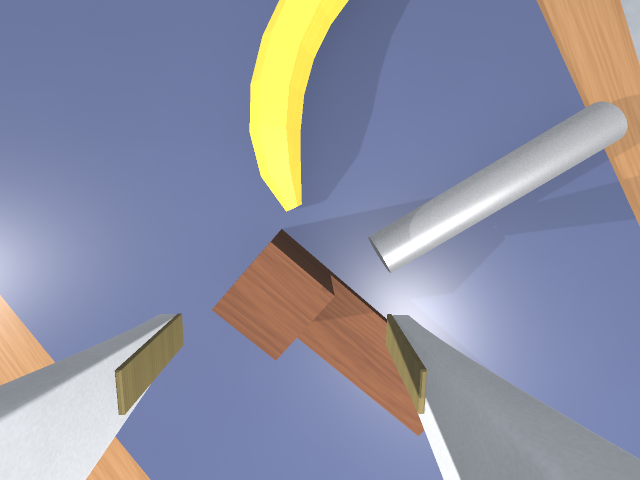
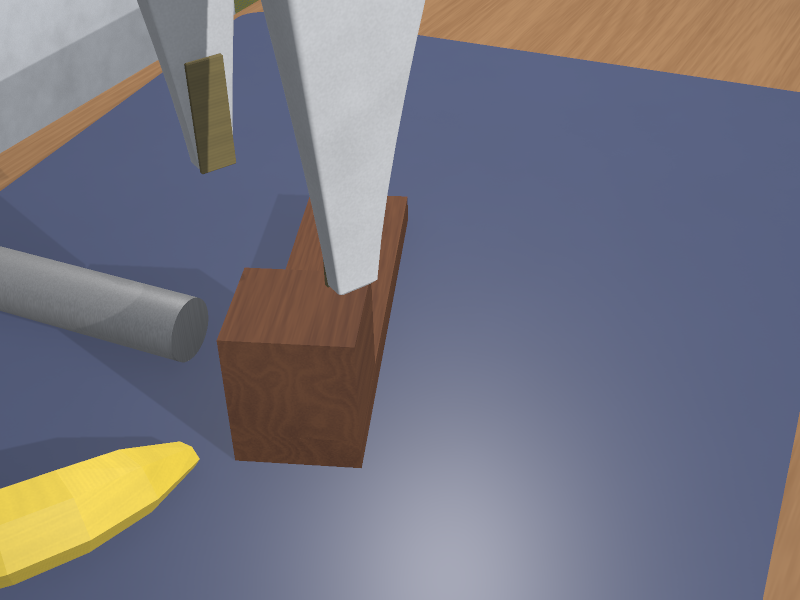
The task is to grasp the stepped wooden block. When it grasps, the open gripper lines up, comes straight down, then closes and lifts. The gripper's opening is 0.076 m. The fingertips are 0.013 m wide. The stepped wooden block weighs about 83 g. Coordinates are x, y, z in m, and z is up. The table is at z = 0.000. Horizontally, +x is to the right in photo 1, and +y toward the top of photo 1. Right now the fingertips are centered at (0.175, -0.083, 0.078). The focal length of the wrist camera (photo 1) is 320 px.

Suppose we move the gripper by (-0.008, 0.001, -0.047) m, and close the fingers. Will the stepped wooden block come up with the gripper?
Yes.

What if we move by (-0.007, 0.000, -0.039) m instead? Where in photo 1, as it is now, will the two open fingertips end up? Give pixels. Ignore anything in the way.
(200, 295) and (354, 296)

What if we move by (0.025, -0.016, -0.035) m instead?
(264, 329) and (418, 330)

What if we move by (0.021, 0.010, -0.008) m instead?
(244, 295) and (435, 296)
